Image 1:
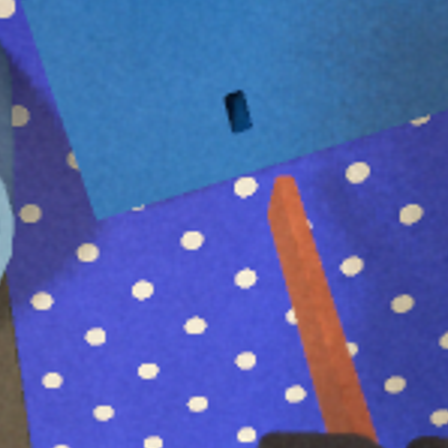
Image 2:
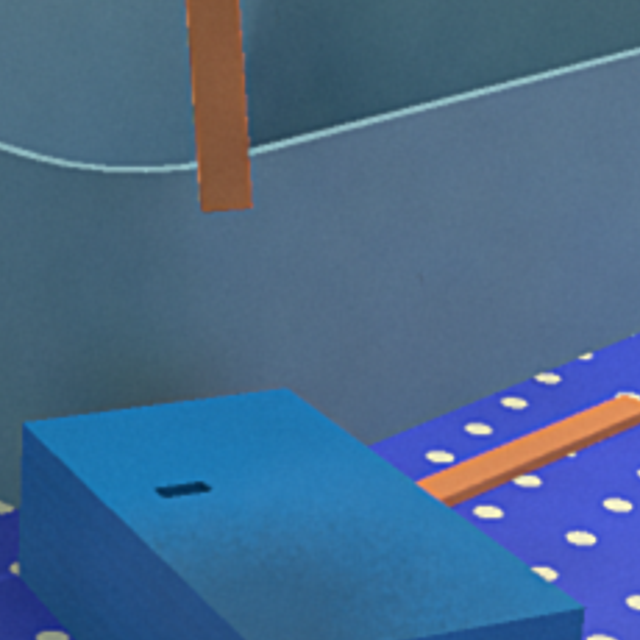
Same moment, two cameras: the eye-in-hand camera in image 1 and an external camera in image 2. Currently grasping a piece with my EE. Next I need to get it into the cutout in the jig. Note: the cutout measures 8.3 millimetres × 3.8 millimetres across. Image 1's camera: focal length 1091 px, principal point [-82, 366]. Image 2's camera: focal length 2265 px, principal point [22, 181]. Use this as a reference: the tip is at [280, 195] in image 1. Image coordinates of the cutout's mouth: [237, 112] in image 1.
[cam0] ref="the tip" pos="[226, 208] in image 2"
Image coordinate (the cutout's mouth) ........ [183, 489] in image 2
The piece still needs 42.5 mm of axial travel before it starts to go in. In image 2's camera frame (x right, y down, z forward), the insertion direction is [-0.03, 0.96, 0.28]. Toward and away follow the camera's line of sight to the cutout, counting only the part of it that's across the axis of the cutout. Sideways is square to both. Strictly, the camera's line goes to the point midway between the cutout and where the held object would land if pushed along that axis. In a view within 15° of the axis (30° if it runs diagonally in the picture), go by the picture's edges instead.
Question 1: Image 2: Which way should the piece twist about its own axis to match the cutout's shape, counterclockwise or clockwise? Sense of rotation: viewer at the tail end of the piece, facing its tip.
counterclockwise
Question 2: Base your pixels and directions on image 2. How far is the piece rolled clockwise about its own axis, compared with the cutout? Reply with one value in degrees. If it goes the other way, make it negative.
22
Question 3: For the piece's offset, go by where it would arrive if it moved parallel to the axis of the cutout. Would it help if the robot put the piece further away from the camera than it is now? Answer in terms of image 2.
No
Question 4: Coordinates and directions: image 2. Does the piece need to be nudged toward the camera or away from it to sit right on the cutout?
Toward it
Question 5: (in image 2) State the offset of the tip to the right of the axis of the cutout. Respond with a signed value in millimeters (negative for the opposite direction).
4.0
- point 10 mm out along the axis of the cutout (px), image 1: [247, 134]
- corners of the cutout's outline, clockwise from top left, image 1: [222, 95], [243, 88], [253, 128], [232, 135]
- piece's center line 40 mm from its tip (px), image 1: [332, 373]
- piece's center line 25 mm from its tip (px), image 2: [214, 35]
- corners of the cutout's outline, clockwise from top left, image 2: [152, 488], [203, 480], [214, 491], [163, 498]
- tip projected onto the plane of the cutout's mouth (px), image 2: [211, 485]
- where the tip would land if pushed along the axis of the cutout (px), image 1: [232, 90]
